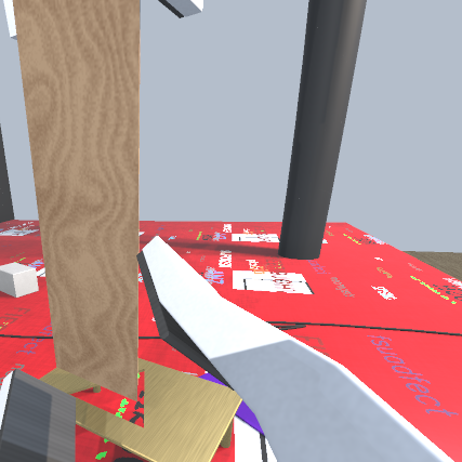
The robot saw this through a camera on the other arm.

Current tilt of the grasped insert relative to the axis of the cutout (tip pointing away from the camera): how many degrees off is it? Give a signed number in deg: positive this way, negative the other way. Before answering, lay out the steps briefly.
If it were straight, the grasped insert would be seen about 56° from end-on
It's seen about 53° from end-on
Its upper end leans 56 - 53 = 3° nearer to the camera, so its tip points further from the camera
Answer: 3
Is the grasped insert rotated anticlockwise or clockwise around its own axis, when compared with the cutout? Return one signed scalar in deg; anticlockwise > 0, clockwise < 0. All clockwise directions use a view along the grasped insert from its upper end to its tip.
1
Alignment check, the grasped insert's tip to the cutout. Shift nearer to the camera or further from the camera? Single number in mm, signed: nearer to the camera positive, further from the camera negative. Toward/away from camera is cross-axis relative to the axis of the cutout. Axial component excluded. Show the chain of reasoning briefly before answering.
Tip at (110, 370), cutout at (117, 394)
Gap along the axis ≈ 16.8 mm
Pushed straight in, it lands at (112, 400)
Its miss has a component of 6.0 px nearer to the camera
Scale that way ≈ 1.33 px/mm
Offset = 6.0 / 1.33 = 4.5 mm
Answer: -4.5
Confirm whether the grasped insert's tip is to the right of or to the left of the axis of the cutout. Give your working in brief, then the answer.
Tip at (110, 370), cutout at (117, 394)
Gap along the axis ≈ 16.8 mm
Pushed straight in, it lands at (112, 400)
Its miss has a component of 5.9 px to the left
Scale that way ≈ 2.08 px/mm
Offset = 5.9 / 2.08 = 2.8 mm
Answer: Left
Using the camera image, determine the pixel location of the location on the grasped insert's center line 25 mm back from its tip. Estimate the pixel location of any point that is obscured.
(108, 321)
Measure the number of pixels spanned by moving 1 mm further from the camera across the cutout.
1.3
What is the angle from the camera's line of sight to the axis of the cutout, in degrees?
52°
